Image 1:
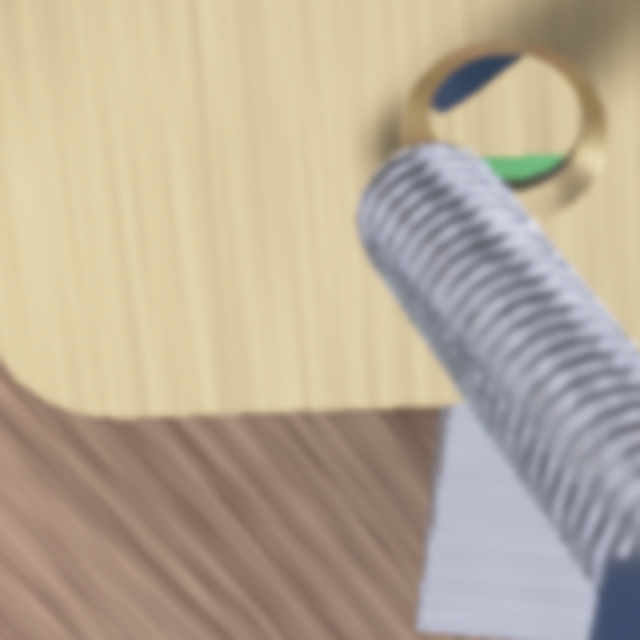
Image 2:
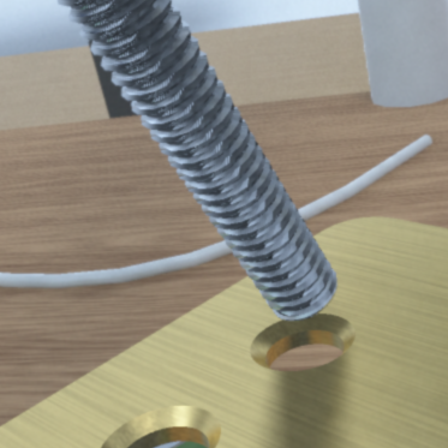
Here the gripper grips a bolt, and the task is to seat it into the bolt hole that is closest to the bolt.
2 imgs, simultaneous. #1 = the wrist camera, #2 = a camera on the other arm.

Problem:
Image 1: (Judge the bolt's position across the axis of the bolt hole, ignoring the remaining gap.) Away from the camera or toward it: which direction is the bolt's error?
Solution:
Away from the camera.
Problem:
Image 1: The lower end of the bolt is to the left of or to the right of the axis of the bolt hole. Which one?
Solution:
Left
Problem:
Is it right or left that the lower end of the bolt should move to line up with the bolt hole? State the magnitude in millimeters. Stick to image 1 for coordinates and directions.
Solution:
Right, 5.7 mm
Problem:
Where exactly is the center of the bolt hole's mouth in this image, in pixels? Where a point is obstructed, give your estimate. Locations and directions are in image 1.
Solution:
[504, 134]
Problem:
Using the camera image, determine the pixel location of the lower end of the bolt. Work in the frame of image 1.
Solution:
[424, 207]
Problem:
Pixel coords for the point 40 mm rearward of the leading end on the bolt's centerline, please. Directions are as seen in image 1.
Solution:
[616, 462]
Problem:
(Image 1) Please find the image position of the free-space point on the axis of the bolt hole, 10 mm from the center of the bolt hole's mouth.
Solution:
[500, 190]
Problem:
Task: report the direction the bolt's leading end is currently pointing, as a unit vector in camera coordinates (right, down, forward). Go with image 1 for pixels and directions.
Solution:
[-0.45, -0.39, 0.80]
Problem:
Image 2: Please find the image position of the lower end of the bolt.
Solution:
[305, 294]
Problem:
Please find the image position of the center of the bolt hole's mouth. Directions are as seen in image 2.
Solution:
[302, 340]
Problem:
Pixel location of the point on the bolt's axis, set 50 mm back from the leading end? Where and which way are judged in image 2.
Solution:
[136, 30]
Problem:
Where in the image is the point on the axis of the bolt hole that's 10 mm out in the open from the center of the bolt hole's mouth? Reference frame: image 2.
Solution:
[291, 283]
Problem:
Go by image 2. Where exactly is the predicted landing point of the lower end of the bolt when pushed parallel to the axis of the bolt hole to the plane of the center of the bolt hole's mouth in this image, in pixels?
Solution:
[309, 315]
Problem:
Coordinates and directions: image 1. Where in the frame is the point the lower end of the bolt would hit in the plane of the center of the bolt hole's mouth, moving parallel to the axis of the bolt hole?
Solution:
[427, 186]
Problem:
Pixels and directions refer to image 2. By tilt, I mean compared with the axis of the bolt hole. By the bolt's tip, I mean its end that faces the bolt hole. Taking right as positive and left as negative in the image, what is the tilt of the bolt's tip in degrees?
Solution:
17°
